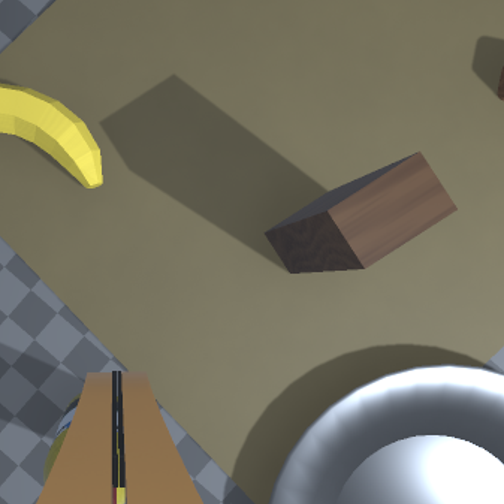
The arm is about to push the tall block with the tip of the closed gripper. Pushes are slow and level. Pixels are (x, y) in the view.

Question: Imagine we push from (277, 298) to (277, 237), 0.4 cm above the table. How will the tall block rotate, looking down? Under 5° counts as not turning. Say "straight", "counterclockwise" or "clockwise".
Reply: clockwise
